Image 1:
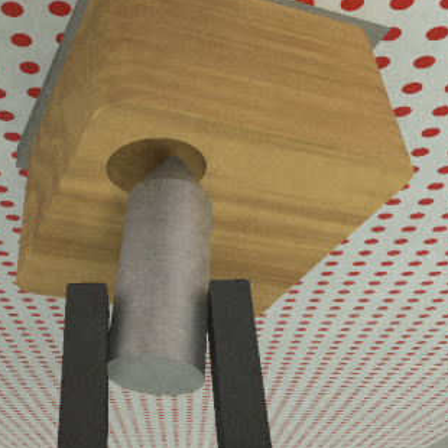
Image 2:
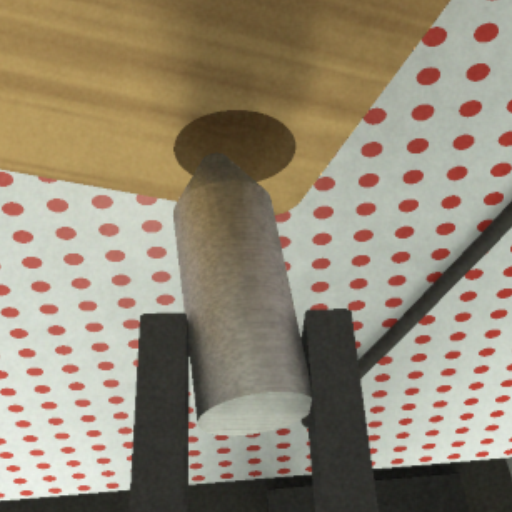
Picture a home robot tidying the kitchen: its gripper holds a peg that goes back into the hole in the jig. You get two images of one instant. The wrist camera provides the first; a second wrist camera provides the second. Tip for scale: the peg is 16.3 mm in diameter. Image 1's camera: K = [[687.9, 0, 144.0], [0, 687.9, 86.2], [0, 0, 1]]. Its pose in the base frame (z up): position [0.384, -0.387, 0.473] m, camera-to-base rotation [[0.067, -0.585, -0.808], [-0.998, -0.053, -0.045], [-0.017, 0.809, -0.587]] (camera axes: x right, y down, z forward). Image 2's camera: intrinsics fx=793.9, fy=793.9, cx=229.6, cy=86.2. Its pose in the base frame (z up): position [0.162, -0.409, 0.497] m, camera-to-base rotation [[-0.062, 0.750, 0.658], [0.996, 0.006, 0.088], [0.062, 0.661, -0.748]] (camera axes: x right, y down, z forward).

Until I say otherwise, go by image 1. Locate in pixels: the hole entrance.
(156, 168)
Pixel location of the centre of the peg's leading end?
(173, 163)
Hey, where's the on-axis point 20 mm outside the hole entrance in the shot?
(159, 256)
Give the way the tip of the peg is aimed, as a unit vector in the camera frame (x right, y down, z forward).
[0.10, -0.72, 0.69]
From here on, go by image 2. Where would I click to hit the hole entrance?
(234, 149)
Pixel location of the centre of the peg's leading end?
(214, 160)
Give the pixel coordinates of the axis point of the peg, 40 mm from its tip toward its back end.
(252, 392)
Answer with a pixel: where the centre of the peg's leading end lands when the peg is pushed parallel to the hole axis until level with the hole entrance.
(214, 158)
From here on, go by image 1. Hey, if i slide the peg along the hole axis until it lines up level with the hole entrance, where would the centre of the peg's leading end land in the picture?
(173, 161)
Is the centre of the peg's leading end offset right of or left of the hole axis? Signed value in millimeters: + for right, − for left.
3.6
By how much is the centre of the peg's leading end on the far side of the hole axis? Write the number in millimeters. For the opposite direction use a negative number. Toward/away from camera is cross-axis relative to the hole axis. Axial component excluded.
-2.3
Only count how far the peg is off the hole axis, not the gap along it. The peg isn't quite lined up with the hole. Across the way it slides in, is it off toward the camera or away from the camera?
toward
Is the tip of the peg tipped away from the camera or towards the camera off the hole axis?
away
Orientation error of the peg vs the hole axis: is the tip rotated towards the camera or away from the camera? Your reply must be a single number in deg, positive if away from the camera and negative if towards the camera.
2
